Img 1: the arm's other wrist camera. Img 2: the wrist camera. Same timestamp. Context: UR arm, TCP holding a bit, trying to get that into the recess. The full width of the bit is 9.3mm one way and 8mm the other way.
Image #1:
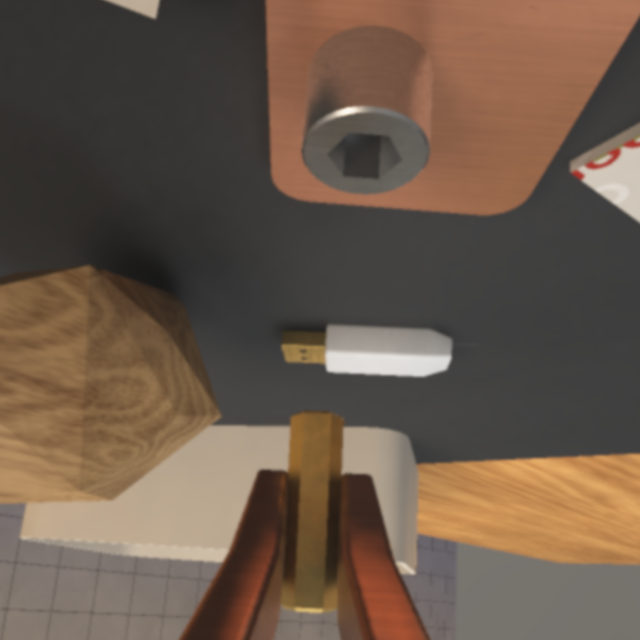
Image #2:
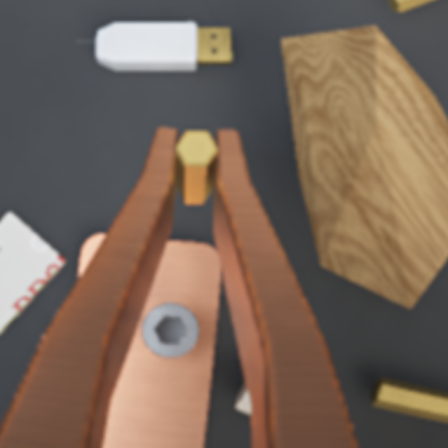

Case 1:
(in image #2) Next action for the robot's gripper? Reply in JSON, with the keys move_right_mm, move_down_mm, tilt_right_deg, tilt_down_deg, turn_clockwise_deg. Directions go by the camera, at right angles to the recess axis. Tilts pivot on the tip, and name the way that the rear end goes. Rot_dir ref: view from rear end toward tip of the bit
{"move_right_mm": -6.8, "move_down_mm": 36.5, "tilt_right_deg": 1, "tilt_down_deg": 4, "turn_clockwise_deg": 2}
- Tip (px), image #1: (317, 415)
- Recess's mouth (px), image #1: (364, 157)
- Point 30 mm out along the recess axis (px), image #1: (351, 377)
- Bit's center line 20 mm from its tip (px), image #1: (312, 530)
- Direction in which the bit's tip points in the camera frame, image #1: [0.05, -0.98, 0.20]
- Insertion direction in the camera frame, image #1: [0.08, -0.96, 0.25]
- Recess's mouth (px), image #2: (170, 330)
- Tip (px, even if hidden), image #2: (194, 189)
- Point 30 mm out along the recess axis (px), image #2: (170, 328)
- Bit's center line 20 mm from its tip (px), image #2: (195, 166)
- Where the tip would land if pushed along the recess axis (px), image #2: (191, 207)
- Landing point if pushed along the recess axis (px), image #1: (326, 290)

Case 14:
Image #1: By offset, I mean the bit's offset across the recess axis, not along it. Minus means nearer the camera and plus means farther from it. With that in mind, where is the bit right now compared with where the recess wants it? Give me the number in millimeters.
+36.8 mm

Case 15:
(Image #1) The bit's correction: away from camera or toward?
Toward the camera.
